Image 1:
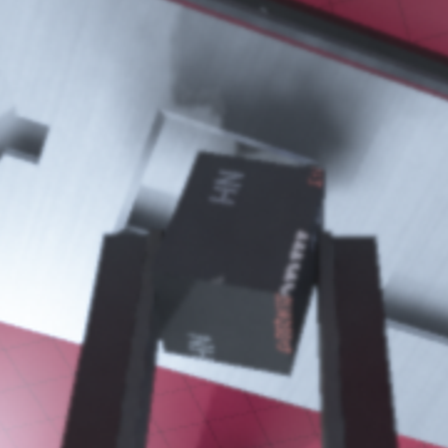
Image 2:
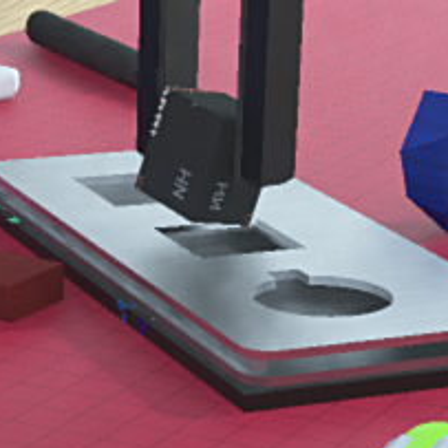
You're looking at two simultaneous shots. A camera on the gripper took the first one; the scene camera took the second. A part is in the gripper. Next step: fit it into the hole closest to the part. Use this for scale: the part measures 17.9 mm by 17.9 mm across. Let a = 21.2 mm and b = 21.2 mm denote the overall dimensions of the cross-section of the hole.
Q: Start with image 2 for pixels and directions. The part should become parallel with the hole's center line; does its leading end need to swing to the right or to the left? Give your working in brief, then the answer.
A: Leading end at (191, 206)
20 mm back along its center line: (222, 114)
If it were straight, that would be at (193, 109)
The difference has a component of 28.9 px to the right
At about 4.89 px/mm, that's 28.9 / 4.89 = 5.9 mm
Its tail end leans asin(5.9 / 20) = 17° that way, so its leading end points to the left
So: right
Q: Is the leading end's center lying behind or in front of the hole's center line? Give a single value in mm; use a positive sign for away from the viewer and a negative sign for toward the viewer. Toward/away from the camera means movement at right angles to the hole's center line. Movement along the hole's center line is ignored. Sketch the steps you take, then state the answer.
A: Image 2: leading end at (191, 206), hole at (229, 237)
Image 1: leading end at (263, 203), hole at (212, 200)
Let g be the gap along the axis, d the offset away from image 2's camera, and s the offset to the right in image 2
s ≈ -7.9 mm
In image 2 it looks 6.1 mm out along the axis: 0.97 g + 0.26 d = 6.1
In image 1 it looks 7.3 mm across the axis (right is positive): 0.79 d - 0.61 s = 7.3
Solving: g = 5.4 mm, d = 3.1 mm
So: 3.1
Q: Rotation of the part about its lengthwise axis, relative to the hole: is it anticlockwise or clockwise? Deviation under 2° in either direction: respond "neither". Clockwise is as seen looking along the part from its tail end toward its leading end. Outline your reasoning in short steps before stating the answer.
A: Across its leading end, its midline runs from (163, 189) to (220, 224)
Matched to the hole, that would run from (175, 191) to (208, 222)
So it's rolled about 21° anticlockwise
So: anticlockwise
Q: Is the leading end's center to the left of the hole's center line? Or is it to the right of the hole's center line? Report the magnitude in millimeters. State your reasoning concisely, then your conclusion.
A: Leading end at (191, 206), hole at (229, 237)
Gap along the axis ≈ 5.5 mm
Pushed straight in, it lands at (191, 232)
Its miss has a component of 37.9 px to the left
Scale that way ≈ 4.78 px/mm
Offset = 37.9 / 4.78 = 7.9 mm
So: 7.9 mm left
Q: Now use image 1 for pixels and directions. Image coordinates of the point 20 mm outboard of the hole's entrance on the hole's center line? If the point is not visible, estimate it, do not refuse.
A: (201, 287)
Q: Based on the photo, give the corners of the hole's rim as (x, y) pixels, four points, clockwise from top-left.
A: (165, 120), (305, 167), (254, 272), (123, 231)
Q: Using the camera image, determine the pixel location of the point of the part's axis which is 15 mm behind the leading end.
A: (236, 285)
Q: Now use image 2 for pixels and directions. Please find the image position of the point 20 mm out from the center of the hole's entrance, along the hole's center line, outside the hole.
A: (231, 140)
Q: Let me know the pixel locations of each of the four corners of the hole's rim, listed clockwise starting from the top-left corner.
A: (162, 229), (254, 220), (297, 246), (203, 255)
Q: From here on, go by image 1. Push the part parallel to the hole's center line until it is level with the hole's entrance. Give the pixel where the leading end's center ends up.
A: (264, 181)
